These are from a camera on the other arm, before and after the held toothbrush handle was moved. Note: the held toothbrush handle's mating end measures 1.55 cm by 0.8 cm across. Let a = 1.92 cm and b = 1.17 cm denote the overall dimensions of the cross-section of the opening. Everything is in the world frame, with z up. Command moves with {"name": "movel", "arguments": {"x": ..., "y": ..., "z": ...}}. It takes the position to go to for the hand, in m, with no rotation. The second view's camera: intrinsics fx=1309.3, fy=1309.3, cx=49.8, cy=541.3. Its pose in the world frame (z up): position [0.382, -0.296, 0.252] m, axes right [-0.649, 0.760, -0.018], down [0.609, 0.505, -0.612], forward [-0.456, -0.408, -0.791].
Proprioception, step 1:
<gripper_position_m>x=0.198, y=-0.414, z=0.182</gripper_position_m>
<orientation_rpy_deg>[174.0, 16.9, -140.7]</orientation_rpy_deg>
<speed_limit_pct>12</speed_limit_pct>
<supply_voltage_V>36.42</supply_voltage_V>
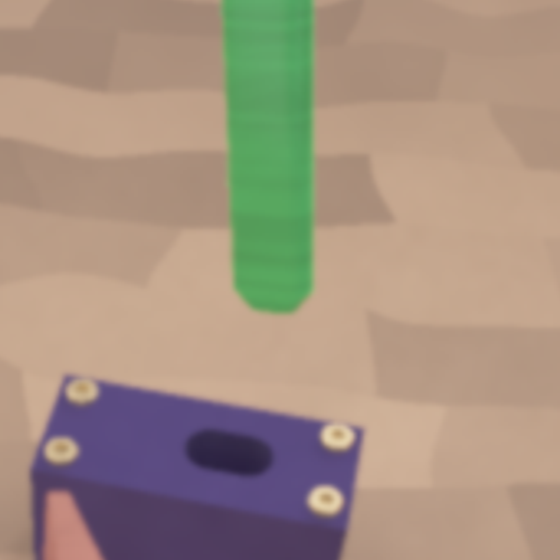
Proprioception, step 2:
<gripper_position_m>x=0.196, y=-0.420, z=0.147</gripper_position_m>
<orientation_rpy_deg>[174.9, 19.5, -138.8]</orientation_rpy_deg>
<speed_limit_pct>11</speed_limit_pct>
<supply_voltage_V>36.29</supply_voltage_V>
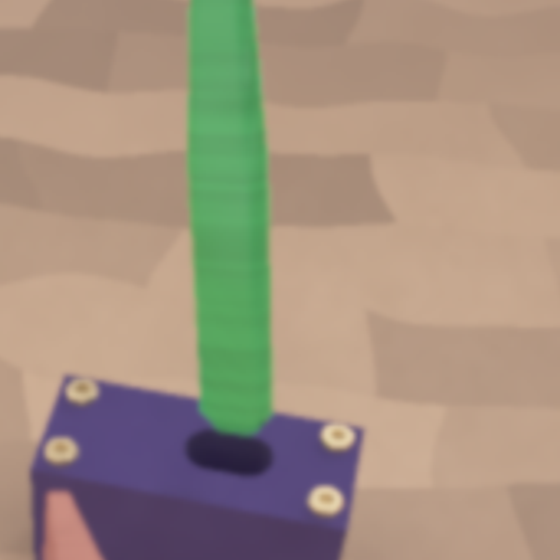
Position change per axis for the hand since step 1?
x=-0.002, y=-0.006, z=-0.035
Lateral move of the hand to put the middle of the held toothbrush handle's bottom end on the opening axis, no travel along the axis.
{"name": "movel", "arguments": {"x": 0.195, "y": -0.422, "z": 0.147}}
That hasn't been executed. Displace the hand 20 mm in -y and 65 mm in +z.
{"name": "movel", "arguments": {"x": 0.196, "y": -0.440, "z": 0.212}}
